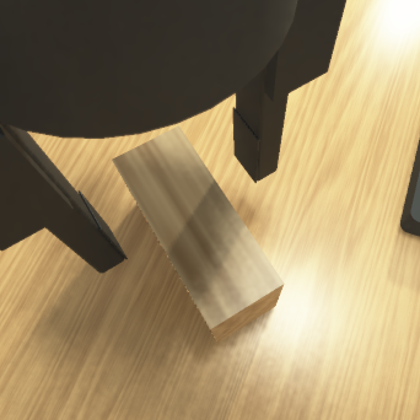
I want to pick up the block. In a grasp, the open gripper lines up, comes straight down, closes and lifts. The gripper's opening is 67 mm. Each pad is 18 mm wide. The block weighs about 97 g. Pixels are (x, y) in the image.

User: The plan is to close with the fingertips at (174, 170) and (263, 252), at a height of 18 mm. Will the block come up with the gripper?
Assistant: No.
